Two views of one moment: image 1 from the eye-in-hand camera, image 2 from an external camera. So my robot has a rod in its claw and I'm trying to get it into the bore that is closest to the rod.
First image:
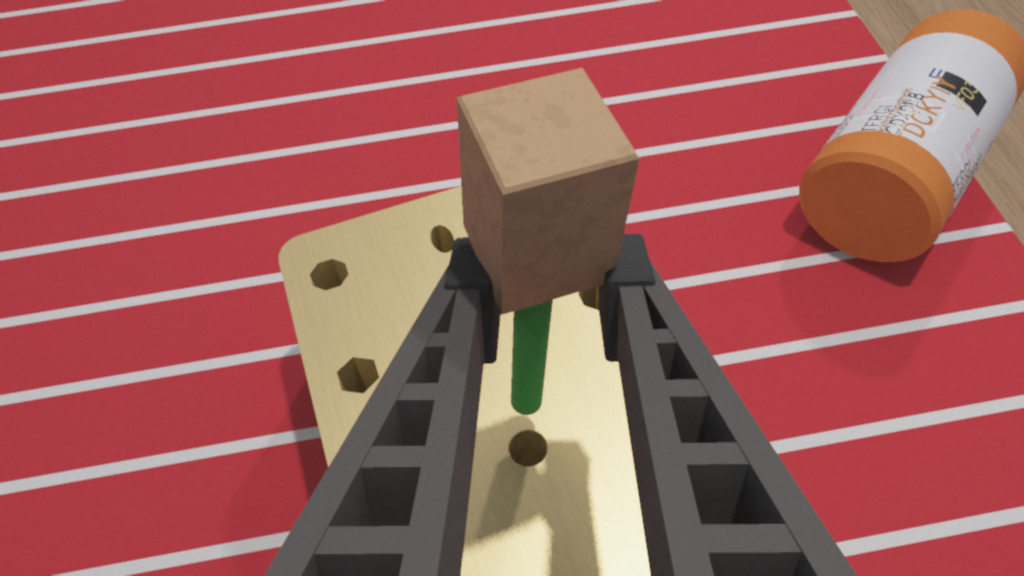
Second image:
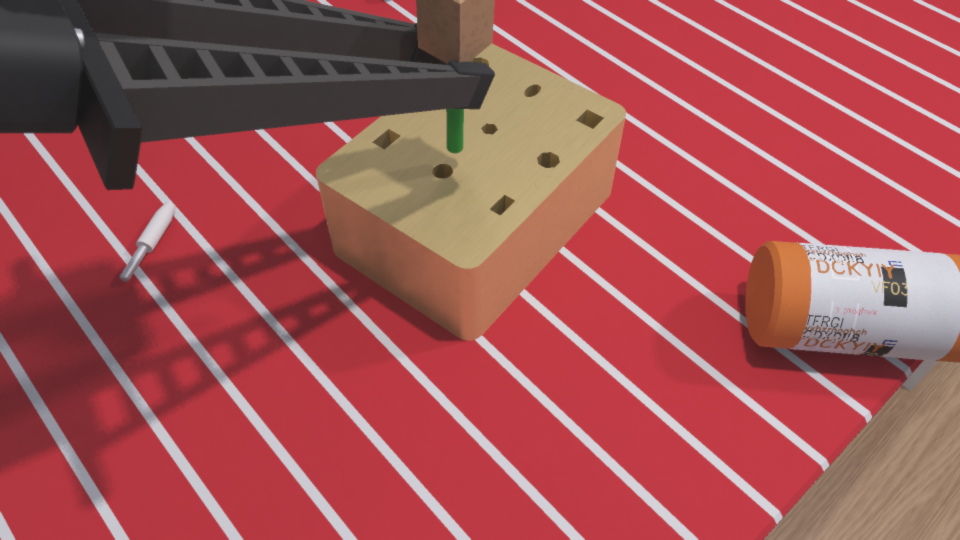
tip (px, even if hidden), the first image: [526, 402]
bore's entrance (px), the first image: [527, 447]
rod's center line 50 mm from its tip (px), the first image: [536, 251]
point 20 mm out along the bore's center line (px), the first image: [524, 403]
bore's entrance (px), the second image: [442, 170]
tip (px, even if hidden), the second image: [454, 148]
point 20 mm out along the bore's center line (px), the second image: [440, 132]
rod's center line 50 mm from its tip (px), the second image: [455, 44]
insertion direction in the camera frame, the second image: [0.00, 0.61, 0.79]
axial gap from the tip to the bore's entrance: 9 mm
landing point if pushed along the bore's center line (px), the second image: [455, 165]
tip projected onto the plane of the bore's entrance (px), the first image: [527, 422]
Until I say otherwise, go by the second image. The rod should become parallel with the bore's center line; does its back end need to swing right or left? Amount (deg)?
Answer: left, 1°
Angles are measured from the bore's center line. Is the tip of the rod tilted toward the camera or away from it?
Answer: away
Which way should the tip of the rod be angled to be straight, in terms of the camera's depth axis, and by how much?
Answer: Toward the camera, 4°
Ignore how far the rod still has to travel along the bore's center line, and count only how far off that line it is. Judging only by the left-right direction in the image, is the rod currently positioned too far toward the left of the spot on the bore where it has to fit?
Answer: No
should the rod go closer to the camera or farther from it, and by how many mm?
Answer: closer to the camera, 3 mm
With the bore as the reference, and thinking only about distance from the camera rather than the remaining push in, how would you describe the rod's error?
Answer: Further from the camera than the target
